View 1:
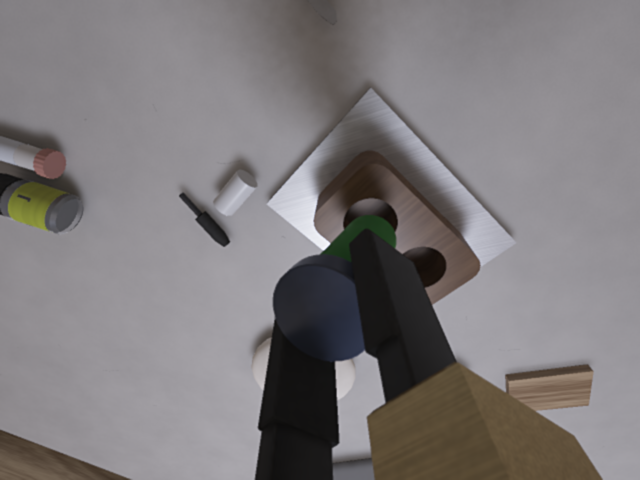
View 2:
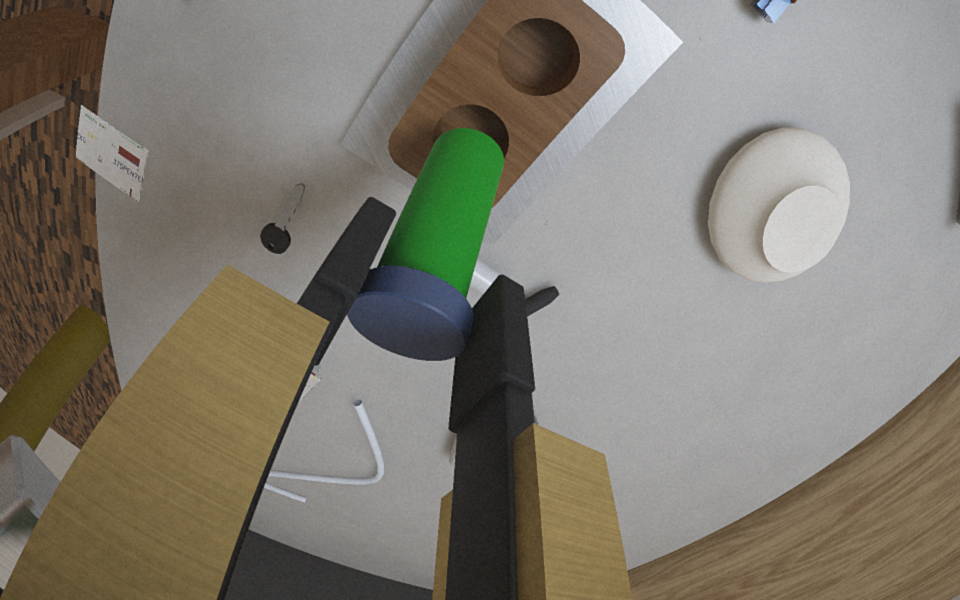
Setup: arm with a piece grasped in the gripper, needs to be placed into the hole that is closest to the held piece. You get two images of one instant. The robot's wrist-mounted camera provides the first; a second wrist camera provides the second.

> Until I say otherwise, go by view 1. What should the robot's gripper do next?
Tilt the piece's tail end 14° right and 13° away from the camera, pivoting on its tip. Then guide it straight in.

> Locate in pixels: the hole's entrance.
(370, 223)

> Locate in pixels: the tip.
(371, 238)

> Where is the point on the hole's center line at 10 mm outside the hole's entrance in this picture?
(371, 232)

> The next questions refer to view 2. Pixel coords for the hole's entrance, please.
(470, 141)

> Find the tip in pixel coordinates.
(469, 154)

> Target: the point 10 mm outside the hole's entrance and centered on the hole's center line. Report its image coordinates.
(467, 149)

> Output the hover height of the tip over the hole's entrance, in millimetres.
15 mm

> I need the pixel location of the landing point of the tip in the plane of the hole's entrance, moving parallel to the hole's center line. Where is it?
(473, 142)

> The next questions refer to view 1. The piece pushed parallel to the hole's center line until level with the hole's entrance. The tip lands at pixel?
(369, 225)
